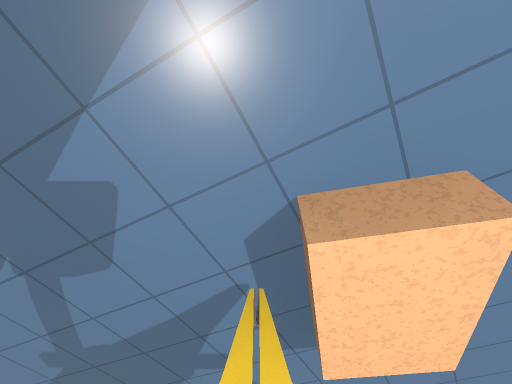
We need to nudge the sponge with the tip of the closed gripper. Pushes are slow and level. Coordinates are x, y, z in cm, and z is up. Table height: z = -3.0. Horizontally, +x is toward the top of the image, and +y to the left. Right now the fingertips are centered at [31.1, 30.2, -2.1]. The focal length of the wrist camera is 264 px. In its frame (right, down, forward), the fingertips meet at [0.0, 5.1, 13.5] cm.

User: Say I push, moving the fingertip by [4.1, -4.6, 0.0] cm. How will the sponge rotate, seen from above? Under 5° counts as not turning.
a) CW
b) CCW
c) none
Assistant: a
